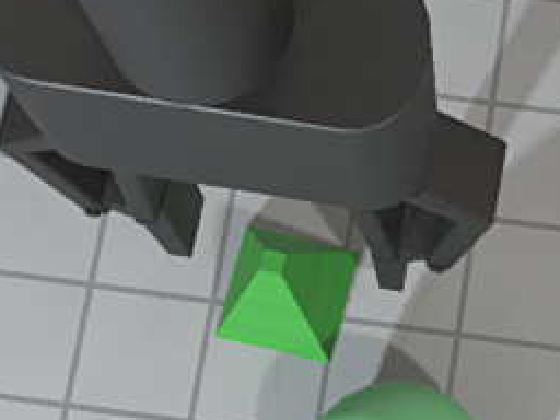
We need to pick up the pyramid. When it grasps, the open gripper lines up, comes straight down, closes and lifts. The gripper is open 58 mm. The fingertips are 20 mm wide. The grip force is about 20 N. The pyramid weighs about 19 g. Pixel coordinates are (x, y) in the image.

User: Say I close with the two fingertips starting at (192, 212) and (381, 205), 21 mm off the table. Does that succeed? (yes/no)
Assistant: no
